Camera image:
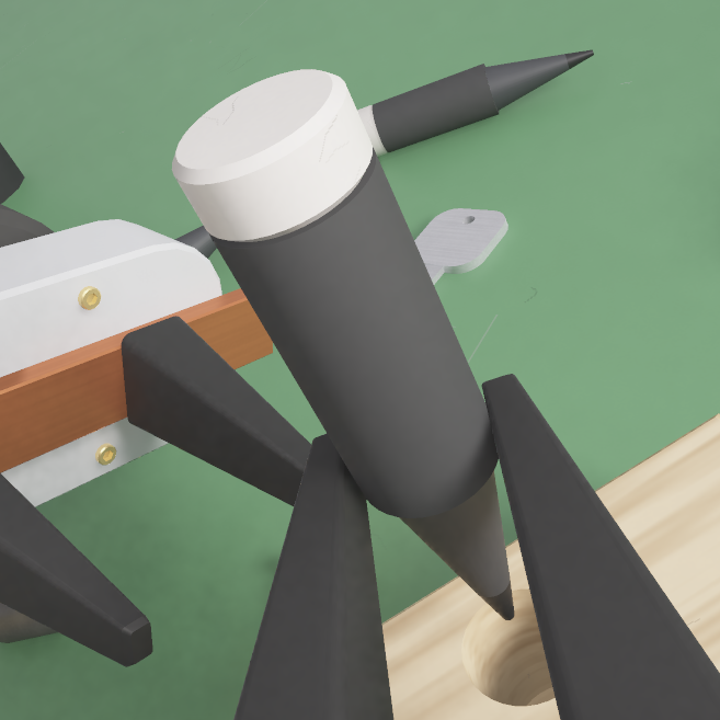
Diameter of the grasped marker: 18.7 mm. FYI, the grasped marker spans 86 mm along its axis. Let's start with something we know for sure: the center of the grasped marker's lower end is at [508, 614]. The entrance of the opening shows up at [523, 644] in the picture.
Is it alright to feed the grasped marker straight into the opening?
Yes. It's lined up and straight, so push it straight in.

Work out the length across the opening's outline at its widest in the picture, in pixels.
129 px

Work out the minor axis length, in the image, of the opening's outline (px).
115 px

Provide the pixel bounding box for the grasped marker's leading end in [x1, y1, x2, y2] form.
[502, 609, 514, 620]

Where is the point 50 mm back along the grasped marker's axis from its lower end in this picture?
[386, 378]

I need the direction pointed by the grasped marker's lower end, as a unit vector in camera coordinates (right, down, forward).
[0.42, 0.73, 0.55]

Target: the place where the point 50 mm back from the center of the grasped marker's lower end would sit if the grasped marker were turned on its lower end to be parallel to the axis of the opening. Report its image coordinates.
[387, 378]

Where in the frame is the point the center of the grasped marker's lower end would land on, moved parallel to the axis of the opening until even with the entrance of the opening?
[523, 643]

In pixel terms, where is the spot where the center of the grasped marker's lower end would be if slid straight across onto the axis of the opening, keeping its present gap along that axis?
[508, 615]
